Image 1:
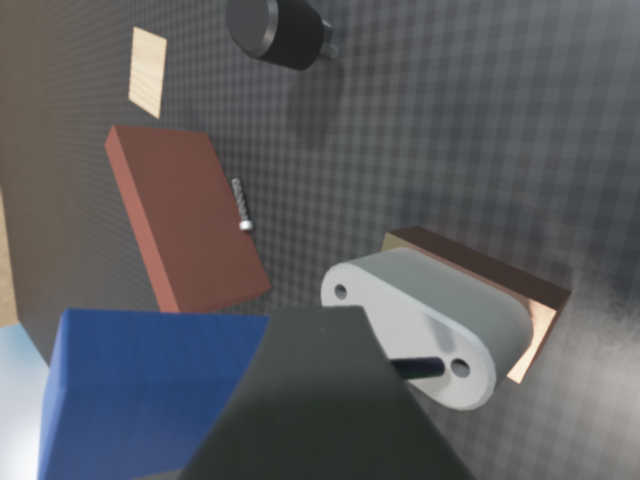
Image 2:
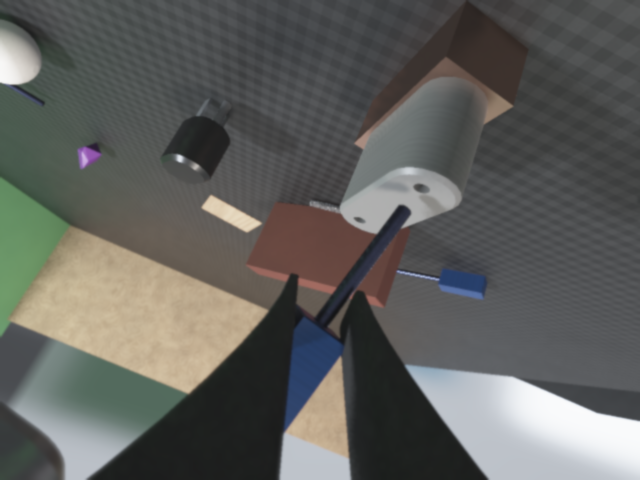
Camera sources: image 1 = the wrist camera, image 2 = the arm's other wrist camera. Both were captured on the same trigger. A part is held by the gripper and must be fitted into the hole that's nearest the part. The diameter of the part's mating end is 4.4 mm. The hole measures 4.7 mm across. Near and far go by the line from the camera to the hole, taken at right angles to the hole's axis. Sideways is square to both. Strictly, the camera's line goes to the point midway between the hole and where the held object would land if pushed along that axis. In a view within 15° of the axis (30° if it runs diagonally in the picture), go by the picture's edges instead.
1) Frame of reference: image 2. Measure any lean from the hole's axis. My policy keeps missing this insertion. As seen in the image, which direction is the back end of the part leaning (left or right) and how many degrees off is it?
Left, 17 degrees
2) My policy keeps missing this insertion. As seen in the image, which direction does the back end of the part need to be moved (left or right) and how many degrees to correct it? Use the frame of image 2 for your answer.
Right, 17 degrees
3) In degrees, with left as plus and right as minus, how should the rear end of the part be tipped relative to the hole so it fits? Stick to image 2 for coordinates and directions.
-17°
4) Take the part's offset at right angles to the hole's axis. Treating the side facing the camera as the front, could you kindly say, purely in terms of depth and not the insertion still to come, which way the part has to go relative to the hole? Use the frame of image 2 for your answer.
Toward the front
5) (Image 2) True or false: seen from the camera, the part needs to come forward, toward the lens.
True
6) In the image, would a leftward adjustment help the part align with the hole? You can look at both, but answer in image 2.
No
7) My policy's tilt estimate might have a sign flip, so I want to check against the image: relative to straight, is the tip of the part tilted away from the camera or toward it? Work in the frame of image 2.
The tip is tilted toward the camera.
